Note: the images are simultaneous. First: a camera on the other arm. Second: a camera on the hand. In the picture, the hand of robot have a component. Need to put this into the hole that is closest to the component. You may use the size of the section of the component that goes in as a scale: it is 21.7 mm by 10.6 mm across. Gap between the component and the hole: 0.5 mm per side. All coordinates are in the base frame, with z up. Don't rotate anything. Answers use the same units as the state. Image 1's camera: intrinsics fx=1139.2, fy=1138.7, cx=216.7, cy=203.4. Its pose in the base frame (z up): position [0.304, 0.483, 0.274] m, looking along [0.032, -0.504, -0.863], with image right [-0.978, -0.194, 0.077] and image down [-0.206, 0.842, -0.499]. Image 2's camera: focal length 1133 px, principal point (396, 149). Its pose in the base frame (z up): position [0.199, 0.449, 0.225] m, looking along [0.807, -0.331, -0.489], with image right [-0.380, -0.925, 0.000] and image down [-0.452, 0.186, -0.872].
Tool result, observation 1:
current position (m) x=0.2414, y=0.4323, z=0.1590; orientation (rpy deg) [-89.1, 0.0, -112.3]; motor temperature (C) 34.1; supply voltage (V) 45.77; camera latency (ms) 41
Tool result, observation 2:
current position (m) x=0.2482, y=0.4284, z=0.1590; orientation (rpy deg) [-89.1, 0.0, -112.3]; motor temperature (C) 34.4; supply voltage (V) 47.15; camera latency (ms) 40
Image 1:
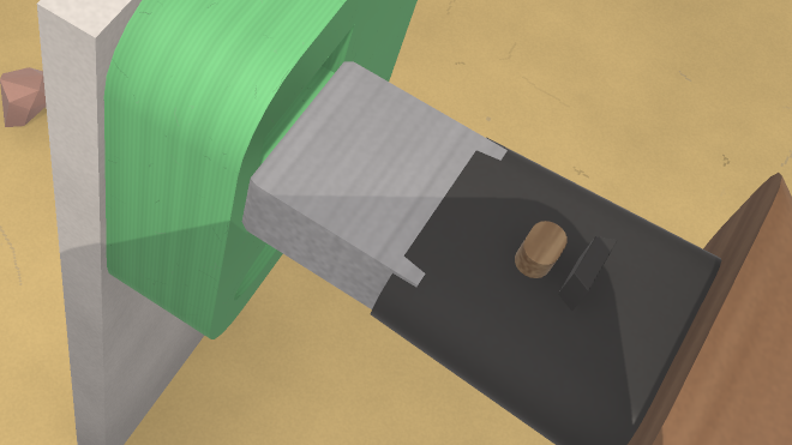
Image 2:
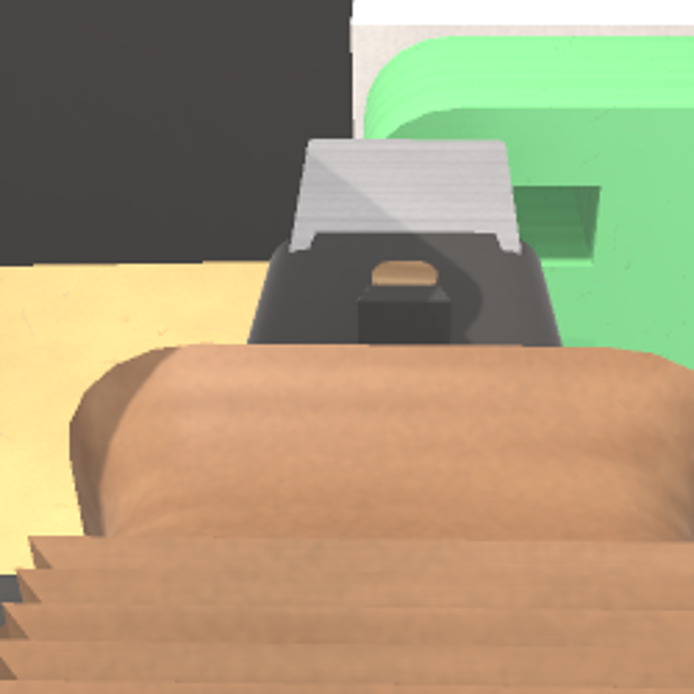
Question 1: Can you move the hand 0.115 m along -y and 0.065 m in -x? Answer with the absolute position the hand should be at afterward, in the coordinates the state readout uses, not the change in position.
x=0.1832, y=0.3134, z=0.1590

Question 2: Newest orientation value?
[-89.1, 0.0, -112.3]

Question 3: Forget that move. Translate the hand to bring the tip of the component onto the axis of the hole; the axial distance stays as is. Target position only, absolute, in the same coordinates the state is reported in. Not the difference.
x=0.2438, y=0.4177, z=0.1500

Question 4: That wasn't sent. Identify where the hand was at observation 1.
x=0.2414, y=0.4323, z=0.1590
